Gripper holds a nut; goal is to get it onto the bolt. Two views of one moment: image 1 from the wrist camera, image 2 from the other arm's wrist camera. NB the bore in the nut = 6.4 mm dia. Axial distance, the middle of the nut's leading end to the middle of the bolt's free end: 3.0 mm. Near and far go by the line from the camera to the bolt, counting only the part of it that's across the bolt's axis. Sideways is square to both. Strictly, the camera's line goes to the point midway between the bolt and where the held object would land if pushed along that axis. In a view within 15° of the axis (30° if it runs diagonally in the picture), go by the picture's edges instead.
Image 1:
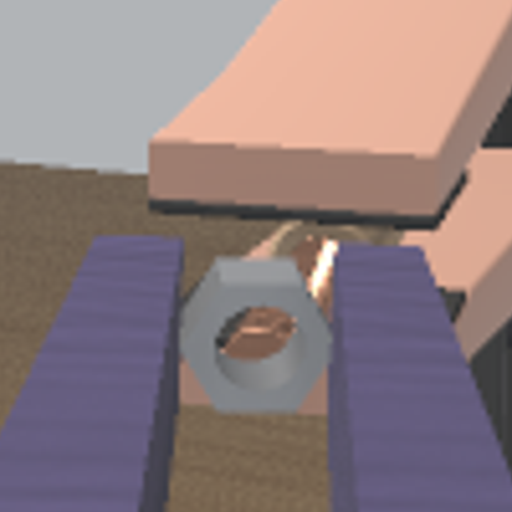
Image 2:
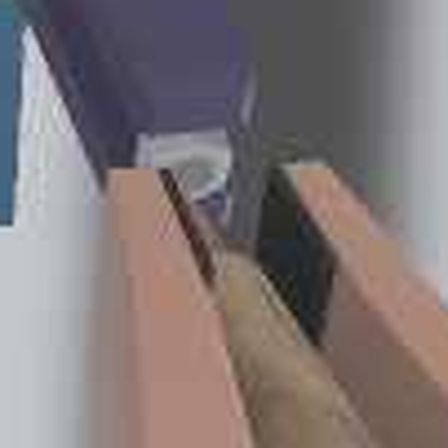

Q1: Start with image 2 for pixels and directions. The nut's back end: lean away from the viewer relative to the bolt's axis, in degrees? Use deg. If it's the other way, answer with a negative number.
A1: -18.2

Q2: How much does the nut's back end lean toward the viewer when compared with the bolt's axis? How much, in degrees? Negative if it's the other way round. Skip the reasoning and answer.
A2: +18.2

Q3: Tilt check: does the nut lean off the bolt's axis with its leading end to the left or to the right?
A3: Left

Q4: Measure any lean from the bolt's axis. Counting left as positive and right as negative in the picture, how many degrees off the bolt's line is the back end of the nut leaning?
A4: -10.3°

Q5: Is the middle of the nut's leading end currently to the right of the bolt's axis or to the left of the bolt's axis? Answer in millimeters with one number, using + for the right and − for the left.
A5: +3.9
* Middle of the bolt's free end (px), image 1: x=261, y=363
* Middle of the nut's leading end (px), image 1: x=251, y=320
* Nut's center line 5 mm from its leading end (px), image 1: x=259, y=348
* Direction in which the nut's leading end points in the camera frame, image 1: [-0.14, -0.25, 0.96]
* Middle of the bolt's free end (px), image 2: x=157, y=193
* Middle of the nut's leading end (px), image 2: x=189, y=177
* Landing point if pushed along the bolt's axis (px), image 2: x=197, y=189
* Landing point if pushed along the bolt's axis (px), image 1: x=261, y=305

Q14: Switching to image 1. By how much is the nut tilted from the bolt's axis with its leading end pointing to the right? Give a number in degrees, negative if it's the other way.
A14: -20.8

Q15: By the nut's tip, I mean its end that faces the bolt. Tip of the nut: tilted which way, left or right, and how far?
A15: 20.8° to the left

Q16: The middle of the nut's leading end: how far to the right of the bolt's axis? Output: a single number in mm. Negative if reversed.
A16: +0.1
